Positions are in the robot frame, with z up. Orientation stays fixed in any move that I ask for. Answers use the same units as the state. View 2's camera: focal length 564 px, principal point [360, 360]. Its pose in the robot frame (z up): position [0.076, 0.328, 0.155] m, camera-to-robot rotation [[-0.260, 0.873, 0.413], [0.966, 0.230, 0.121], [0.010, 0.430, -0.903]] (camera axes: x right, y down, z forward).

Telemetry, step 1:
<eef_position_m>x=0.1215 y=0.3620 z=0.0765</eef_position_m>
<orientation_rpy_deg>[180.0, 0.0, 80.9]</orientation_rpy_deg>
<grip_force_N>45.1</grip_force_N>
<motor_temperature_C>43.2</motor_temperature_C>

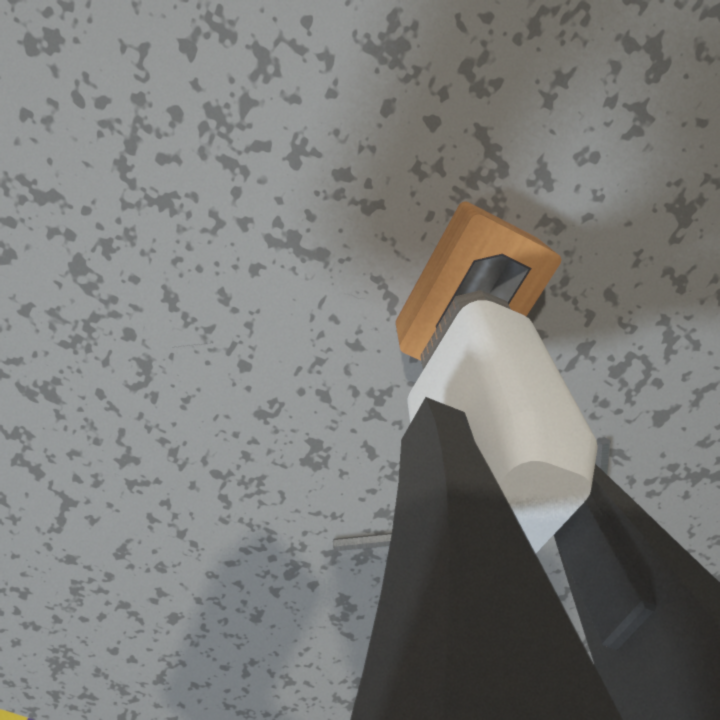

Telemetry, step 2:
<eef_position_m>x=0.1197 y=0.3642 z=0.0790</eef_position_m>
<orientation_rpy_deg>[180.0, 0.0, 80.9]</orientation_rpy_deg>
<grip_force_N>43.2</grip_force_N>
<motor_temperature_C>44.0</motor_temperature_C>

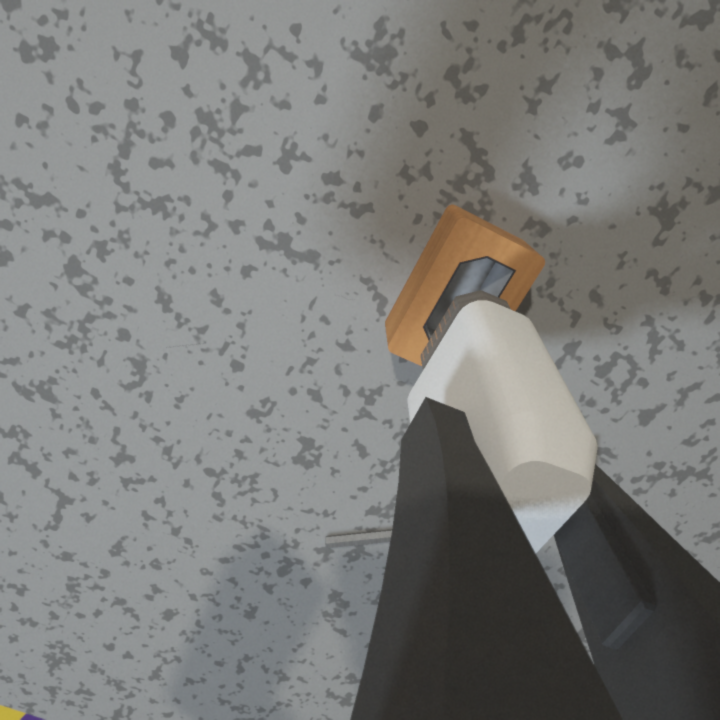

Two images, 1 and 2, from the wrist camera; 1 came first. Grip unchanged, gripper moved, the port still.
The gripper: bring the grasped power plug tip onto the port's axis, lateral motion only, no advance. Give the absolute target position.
x=0.1151 y=0.3651 z=0.0790
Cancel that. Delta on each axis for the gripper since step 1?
x=-0.0018 y=0.0022 z=0.0025
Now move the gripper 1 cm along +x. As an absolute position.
x=0.1297 y=0.3642 z=0.0790
